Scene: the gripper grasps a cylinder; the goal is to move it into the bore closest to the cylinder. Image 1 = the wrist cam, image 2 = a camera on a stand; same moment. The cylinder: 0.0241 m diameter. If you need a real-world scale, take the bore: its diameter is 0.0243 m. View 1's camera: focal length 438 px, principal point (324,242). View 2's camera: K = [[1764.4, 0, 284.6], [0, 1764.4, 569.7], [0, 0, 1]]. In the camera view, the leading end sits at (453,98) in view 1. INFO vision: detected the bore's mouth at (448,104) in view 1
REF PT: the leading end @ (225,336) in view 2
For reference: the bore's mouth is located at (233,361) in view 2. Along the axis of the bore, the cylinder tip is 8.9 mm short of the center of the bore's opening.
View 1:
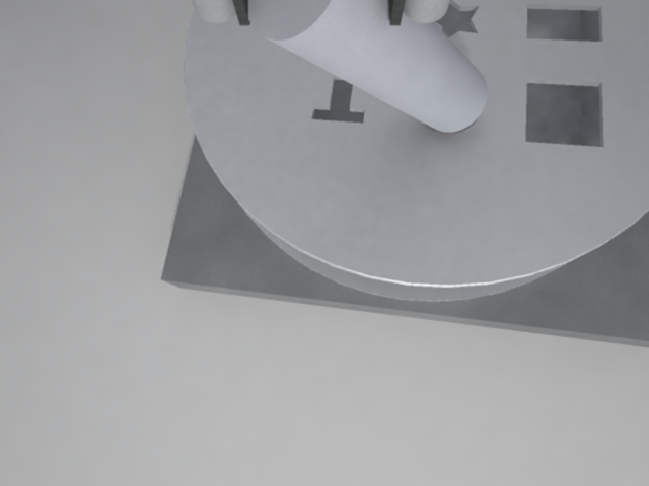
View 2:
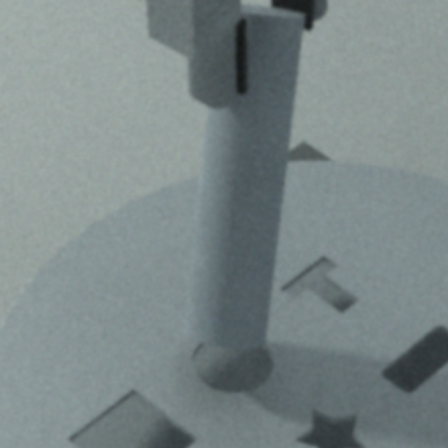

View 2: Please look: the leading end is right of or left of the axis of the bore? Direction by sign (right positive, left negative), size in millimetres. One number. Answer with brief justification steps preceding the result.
Leading end at (225,336), bore at (233,361)
Gap along the axis ≈ 8.9 mm
Pushed straight in, it lands at (224,356)
Its miss has a component of 8.5 px left
Scale that way ≈ 3.36 px/mm
Offset = 8.5 / 3.36 = 2.5 mm
Answer: -2.5

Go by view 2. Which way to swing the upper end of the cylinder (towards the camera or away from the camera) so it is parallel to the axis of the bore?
towards

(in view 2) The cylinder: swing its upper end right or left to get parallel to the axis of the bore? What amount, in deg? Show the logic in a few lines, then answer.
Leading end at (225,336)
50 mm back along its center line: (244,166)
If it were straight, that would be at (229,212)
The difference has a component of 13.0 px right
At about 3.61 px/mm, that's 13.0 / 3.61 = 3.6 mm
Its upper end leans asin(3.6 / 50) = 4° that way, so its leading end points left
Answer: 4° left

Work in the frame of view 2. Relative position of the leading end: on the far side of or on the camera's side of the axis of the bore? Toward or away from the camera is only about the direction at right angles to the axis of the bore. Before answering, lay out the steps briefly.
View 2: leading end at (225,336), bore at (233,361)
View 1: leading end at (453,98), bore at (448,104)
Let g be the gap along the axis, d the offset away from view 2's camera, and s the offset to the right in view 2
s ≈ -2.5 mm
In view 2 it looks 7.2 mm out along the axis: 0.66 g + 0.75 d = 7.2
In view 1 it looks 2.4 mm out along the axis: 0.56 g - 0.66 d + 0.51 s = 2.4
Solving: g = 8.8 mm, d = 1.9 mm
Answer: far side
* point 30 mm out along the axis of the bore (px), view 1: (464,50)
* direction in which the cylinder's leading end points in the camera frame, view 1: [0.57, -0.02, 0.82]
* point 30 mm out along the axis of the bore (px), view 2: (235,291)
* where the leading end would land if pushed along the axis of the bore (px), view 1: (448,112)
